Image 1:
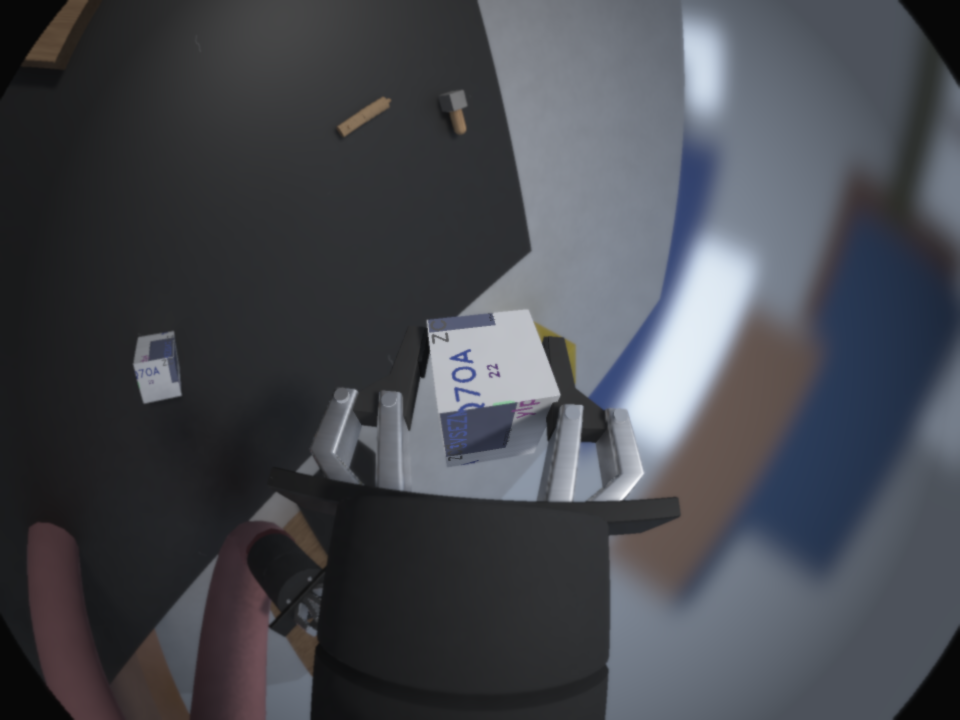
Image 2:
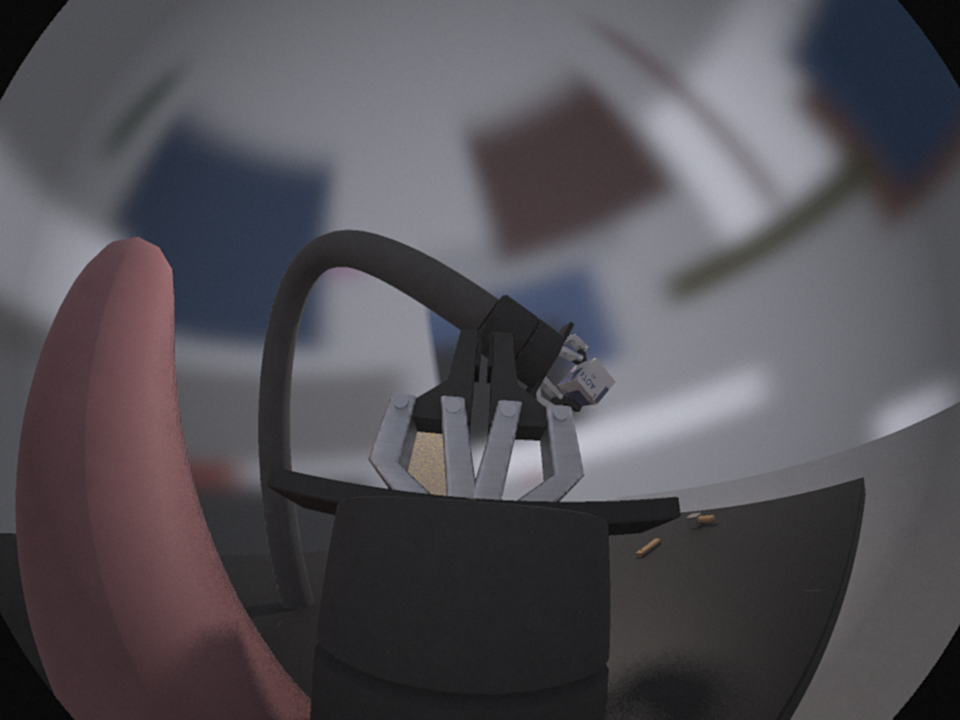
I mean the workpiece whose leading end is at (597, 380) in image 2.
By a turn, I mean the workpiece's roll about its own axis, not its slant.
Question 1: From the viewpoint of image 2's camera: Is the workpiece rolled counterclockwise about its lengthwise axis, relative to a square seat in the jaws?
No
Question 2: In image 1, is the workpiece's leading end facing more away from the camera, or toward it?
Away
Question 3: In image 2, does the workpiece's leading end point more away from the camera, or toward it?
Toward
